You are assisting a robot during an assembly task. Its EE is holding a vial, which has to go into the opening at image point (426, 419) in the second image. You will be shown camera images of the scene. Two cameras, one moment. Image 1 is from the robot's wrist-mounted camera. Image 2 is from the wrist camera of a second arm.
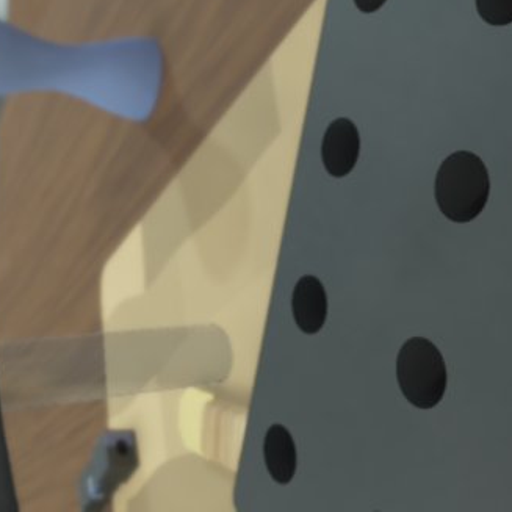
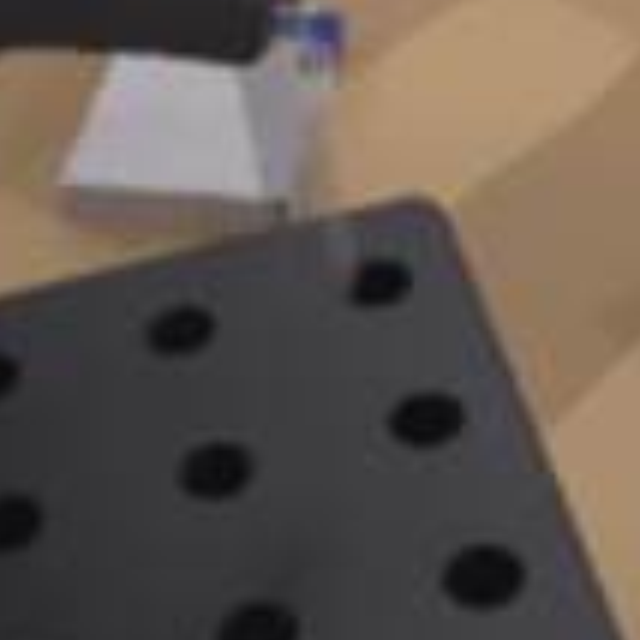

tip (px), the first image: (218, 352)
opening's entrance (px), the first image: (309, 304)
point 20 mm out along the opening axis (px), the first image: (204, 302)
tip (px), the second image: (320, 283)
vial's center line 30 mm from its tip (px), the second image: (275, 66)
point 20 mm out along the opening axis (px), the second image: (410, 299)
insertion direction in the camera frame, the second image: [0.11, 0.68, 0.73]
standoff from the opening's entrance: 22 mm
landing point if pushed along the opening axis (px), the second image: (343, 414)
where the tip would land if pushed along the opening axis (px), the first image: (339, 351)
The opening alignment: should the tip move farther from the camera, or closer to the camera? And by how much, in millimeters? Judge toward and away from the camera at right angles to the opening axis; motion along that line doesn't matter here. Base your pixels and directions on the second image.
closer, 3 mm
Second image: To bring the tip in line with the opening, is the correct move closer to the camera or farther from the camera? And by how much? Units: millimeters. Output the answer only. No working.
closer, 3 mm
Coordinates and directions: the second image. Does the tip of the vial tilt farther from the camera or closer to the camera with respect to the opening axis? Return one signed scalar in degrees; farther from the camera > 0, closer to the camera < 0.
-4.4
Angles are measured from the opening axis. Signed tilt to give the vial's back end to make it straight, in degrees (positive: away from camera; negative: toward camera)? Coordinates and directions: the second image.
-4.4°
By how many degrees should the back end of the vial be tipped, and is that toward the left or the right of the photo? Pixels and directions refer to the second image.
1.8°, toward the right.
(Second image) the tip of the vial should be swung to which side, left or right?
left
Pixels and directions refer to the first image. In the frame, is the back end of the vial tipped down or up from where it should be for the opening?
down
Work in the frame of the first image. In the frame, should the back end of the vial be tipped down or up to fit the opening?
up
